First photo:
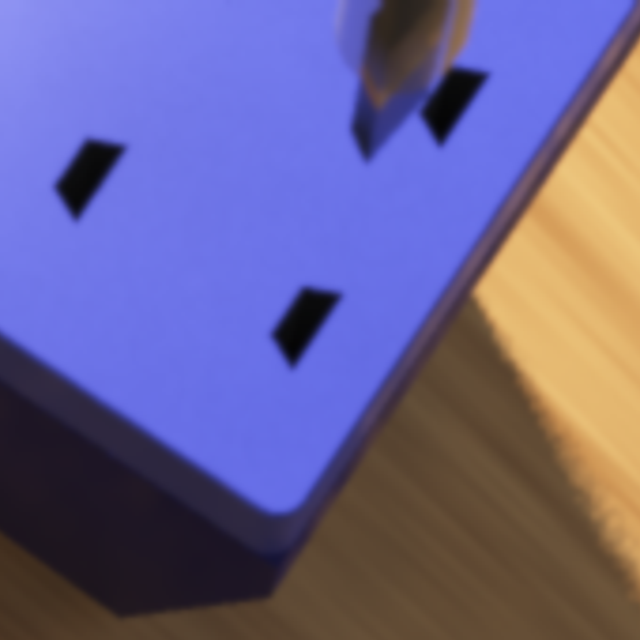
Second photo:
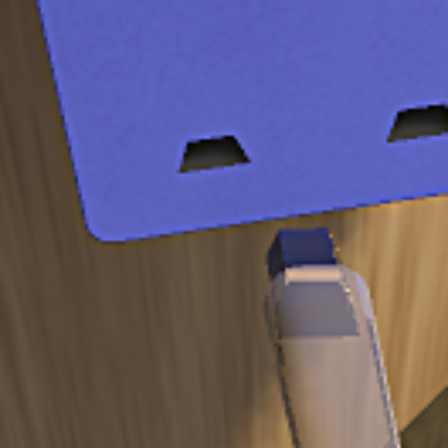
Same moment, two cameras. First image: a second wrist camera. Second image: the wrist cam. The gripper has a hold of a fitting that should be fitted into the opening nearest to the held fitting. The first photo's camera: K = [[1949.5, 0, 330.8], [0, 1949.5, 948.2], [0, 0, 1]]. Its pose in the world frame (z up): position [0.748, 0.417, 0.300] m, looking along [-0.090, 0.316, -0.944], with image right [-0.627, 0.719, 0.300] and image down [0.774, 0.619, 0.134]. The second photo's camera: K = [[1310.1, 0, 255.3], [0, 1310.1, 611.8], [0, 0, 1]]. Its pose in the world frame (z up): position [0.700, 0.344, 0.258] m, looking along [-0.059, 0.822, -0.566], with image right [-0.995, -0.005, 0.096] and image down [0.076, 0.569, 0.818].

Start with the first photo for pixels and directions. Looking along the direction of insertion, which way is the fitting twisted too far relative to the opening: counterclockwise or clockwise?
clockwise
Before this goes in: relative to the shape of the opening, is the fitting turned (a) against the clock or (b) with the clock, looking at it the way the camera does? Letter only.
b
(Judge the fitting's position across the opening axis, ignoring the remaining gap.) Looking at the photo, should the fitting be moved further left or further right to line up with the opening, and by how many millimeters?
Further left, 3 mm
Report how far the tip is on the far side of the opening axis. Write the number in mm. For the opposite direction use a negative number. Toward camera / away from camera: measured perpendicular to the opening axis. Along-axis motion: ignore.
7
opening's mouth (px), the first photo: [302, 321]
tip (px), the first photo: [383, 120]
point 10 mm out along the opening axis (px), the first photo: [311, 280]
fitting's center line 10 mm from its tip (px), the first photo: [397, 56]
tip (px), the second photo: [302, 240]
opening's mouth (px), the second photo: [212, 153]
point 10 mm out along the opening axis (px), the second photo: [216, 189]
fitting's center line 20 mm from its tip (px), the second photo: [323, 337]
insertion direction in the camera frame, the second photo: [-0.07, -0.64, 0.76]
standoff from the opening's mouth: 25 mm
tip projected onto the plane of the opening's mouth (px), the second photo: [281, 142]
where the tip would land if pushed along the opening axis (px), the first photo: [350, 248]
